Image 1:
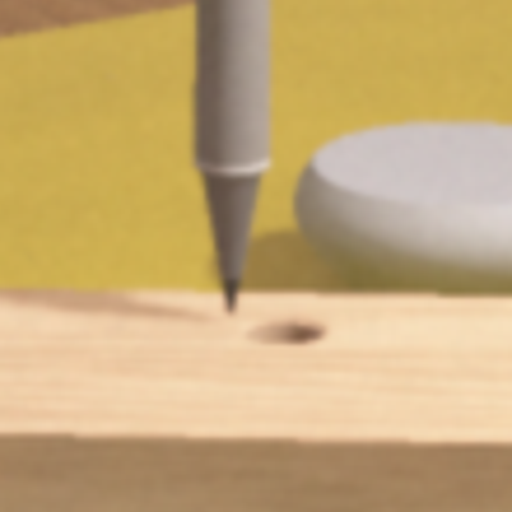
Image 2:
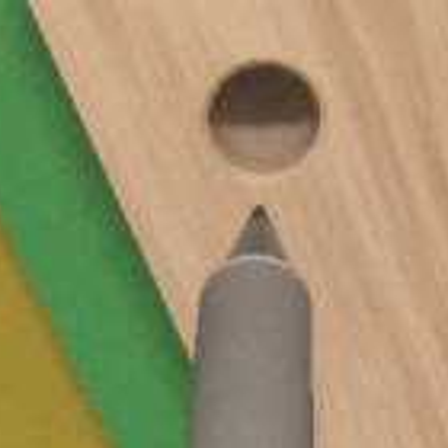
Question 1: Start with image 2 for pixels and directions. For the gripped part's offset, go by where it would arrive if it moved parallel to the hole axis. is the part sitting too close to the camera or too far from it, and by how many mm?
too far from the camera, 8.1 mm
